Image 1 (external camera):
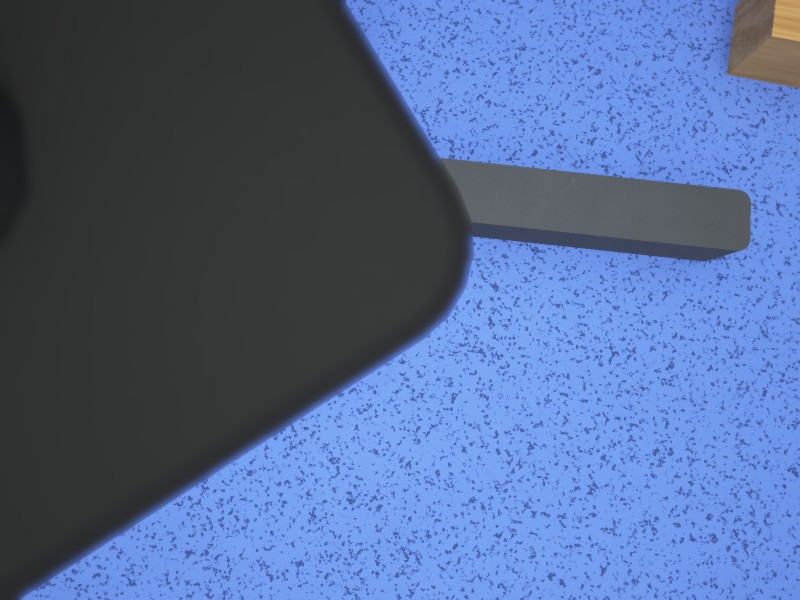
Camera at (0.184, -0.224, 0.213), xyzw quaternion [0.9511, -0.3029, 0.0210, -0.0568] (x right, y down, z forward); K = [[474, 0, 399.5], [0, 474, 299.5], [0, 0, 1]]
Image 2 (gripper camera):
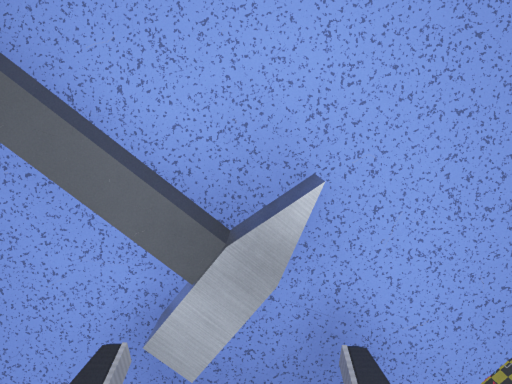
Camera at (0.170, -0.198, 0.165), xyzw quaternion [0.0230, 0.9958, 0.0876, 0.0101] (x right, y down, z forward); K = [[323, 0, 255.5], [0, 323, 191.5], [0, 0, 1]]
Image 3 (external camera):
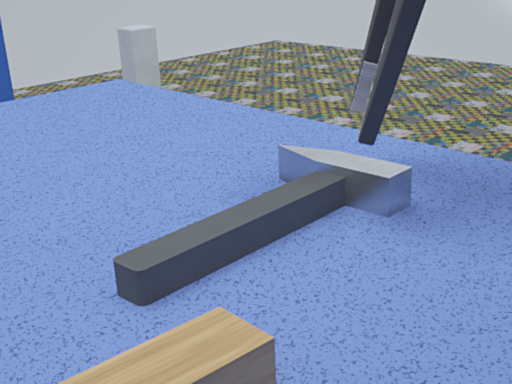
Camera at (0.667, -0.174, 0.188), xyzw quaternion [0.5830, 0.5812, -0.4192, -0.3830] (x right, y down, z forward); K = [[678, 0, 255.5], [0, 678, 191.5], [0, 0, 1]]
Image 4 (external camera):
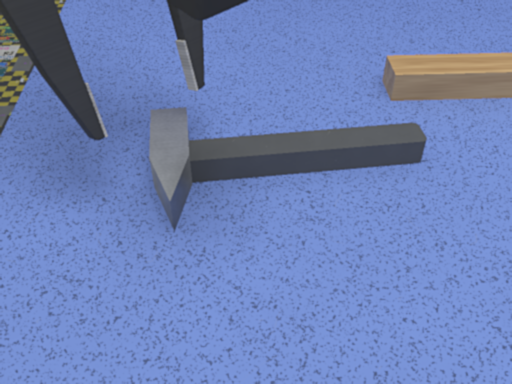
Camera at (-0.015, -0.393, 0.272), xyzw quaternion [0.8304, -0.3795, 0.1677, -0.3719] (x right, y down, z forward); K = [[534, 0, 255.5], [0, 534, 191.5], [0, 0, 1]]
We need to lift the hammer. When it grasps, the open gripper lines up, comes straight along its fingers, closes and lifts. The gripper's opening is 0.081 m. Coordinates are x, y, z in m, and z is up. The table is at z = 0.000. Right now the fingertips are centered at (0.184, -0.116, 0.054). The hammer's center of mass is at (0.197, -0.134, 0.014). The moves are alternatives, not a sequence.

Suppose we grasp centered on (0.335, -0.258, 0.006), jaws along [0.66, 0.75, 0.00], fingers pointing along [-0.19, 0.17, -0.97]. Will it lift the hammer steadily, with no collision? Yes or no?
No

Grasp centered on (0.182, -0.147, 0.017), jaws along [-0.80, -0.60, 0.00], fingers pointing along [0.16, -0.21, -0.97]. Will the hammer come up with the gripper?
No
